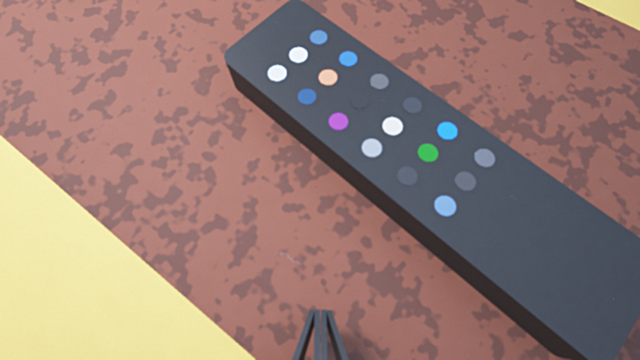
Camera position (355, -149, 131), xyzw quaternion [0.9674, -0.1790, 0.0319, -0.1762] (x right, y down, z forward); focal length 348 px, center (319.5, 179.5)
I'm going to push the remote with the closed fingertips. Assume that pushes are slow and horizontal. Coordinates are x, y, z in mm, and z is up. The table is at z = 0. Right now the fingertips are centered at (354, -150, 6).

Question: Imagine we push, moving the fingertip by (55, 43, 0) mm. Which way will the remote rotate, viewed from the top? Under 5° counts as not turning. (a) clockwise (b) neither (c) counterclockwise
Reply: b

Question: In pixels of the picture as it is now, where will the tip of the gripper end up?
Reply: (410, 152)

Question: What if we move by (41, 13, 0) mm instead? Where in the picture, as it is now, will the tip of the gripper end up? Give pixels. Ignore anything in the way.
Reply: (413, 235)

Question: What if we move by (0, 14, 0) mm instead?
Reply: (306, 276)

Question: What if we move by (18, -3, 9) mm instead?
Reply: (377, 303)

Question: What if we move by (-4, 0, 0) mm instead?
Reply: (308, 321)
